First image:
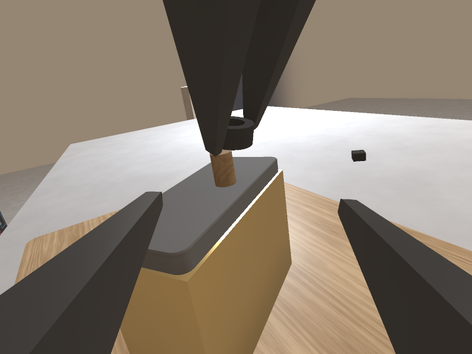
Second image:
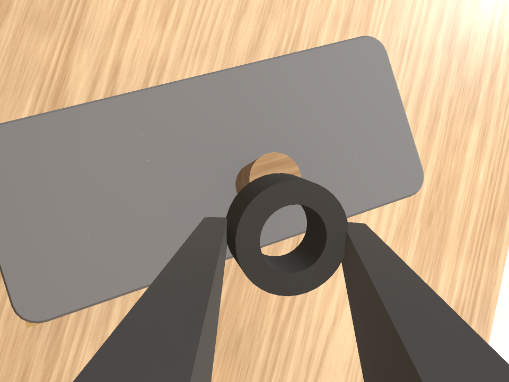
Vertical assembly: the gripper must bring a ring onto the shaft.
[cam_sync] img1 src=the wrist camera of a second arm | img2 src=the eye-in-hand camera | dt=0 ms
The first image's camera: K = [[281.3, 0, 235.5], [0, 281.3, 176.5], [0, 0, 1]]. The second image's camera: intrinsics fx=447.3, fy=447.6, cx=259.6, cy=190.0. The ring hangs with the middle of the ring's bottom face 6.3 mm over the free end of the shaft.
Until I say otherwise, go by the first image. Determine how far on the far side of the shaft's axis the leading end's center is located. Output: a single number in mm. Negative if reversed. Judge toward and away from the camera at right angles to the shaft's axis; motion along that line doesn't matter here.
-8.8
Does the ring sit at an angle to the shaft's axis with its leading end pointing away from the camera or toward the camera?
Away
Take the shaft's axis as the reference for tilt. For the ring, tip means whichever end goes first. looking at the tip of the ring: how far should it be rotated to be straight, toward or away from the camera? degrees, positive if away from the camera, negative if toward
-8°
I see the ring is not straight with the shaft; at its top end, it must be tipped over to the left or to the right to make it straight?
It must be tipped to the left.
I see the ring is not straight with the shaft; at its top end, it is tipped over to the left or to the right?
It is tipped to the right.
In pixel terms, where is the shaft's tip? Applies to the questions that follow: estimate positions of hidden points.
(220, 151)
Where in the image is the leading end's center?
(230, 142)
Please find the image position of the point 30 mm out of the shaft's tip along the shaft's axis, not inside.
(210, 96)
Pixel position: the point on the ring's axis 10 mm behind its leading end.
(231, 123)
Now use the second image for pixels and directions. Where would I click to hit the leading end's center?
(277, 225)
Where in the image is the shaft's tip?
(275, 178)
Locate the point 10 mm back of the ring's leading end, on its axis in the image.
(292, 238)
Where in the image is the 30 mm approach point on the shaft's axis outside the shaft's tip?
(322, 163)
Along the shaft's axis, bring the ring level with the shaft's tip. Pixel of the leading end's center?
(270, 225)
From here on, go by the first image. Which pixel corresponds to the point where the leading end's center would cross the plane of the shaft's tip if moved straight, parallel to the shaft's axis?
(232, 154)
